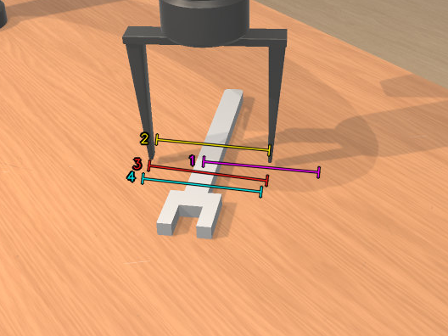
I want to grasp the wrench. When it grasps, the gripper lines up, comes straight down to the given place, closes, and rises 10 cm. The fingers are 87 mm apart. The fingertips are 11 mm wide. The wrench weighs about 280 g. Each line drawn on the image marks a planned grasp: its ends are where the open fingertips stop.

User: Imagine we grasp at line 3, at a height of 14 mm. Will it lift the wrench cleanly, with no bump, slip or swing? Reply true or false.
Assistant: false
